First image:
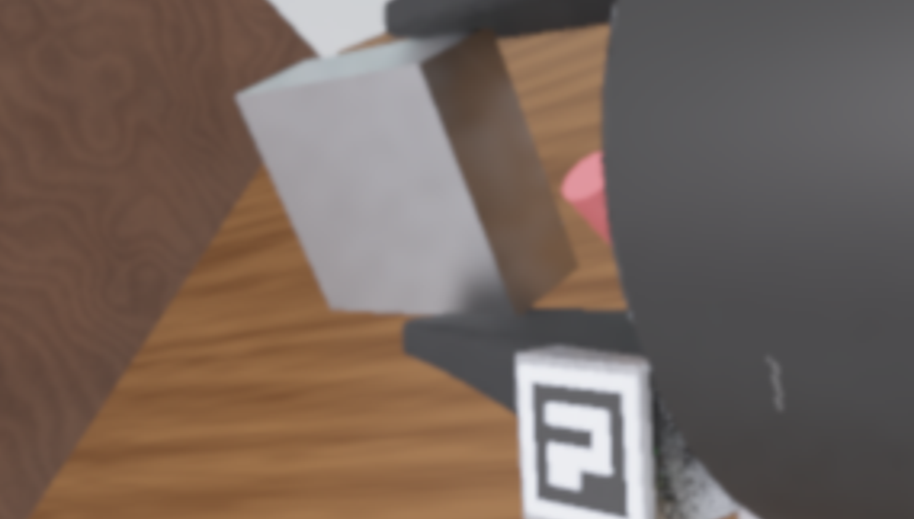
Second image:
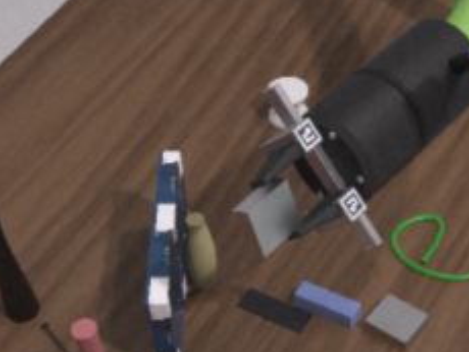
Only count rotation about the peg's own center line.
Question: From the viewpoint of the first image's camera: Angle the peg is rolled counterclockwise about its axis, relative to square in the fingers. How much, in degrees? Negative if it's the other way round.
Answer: 24
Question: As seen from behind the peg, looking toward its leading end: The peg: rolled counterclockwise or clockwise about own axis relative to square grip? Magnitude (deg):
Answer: 24° counterclockwise
